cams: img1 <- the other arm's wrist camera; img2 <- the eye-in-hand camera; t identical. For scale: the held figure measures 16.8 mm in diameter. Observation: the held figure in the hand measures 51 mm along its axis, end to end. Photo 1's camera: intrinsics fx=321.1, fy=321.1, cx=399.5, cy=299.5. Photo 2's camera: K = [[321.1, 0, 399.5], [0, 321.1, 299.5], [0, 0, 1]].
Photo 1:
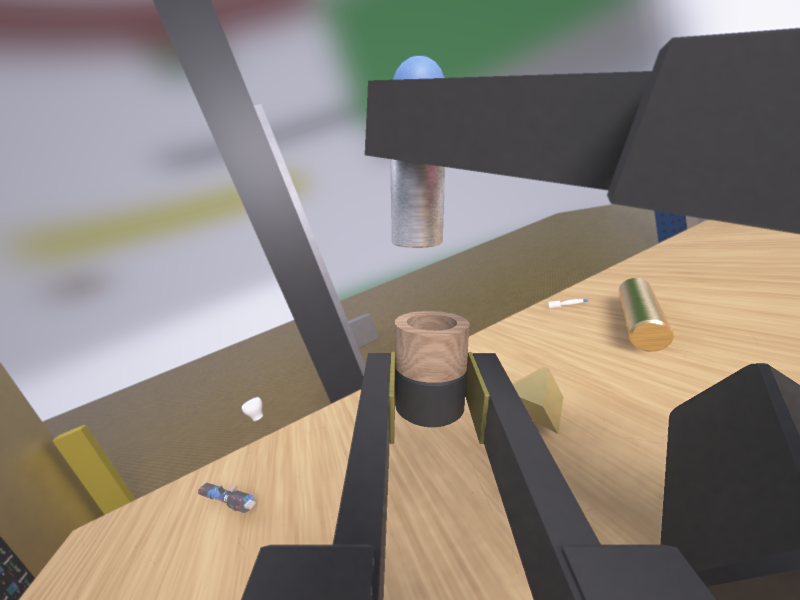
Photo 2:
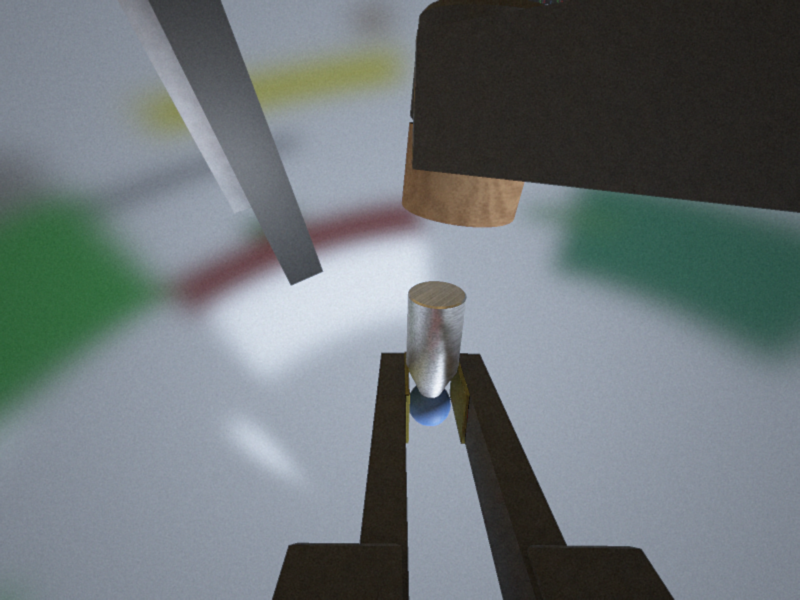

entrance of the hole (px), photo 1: x=431, y=321
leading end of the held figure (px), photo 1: x=417, y=243
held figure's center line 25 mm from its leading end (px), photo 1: x=417, y=160
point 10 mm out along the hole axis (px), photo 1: x=432, y=293
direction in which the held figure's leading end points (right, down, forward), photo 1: [0.01, 0.94, 0.35]
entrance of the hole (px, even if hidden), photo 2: x=457, y=208
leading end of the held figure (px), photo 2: x=437, y=292
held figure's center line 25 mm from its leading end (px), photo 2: x=432, y=361
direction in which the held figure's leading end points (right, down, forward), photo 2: [0.01, -0.88, -0.48]
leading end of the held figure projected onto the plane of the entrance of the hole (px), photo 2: x=453, y=200
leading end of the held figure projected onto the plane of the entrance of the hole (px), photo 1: x=416, y=318
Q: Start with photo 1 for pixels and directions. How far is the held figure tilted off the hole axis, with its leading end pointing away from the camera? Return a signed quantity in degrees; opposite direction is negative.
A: +6
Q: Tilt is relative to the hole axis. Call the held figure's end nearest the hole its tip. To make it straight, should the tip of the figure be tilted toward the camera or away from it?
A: The tip should be tilted 6° toward the camera.
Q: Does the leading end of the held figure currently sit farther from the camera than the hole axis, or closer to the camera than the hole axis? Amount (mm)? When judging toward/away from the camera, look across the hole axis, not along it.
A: 3.7 mm farther
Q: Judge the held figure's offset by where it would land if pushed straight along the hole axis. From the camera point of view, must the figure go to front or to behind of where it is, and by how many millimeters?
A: To front, 3.7 mm
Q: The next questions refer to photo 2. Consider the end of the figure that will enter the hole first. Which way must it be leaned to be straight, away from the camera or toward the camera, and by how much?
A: Toward the camera, 2°
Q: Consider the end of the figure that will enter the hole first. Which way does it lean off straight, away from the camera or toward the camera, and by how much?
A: Away from the camera, 2°
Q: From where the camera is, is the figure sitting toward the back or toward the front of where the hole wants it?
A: back
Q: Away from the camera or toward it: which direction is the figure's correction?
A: Toward the camera.
